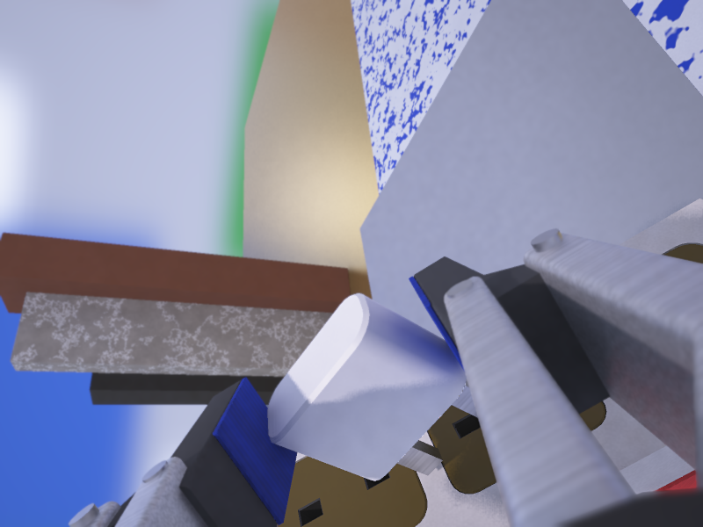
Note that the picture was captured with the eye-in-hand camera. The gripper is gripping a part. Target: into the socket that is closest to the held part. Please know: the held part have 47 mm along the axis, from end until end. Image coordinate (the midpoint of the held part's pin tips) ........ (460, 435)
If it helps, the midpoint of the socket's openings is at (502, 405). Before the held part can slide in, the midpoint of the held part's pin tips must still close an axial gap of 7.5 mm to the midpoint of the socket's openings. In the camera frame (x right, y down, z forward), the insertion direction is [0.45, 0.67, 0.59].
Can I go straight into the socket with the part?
No. Swing the part's back end 25 degrees right and 10 degrees closer to the camera, pivoting on its tip. Move the part 14 mm right and 6 mm farther from the camera. Then slide it straight in.
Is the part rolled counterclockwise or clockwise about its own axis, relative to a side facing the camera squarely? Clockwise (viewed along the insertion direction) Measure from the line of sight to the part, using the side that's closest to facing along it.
clockwise
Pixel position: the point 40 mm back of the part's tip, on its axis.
(336, 377)
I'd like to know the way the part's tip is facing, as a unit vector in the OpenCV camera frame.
[0.80, 0.46, 0.38]
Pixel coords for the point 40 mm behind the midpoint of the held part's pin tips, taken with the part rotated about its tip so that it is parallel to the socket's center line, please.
(400, 348)
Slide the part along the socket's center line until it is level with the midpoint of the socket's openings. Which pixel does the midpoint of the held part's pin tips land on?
(469, 448)
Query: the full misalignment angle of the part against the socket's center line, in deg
26 degrees
